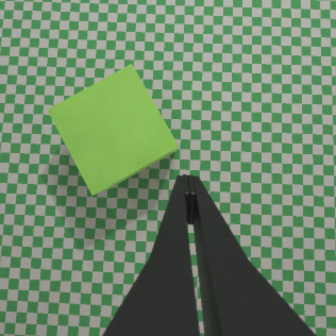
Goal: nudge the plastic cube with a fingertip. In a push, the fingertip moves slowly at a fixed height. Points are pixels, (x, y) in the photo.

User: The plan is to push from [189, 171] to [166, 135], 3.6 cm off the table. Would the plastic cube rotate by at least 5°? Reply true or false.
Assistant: true
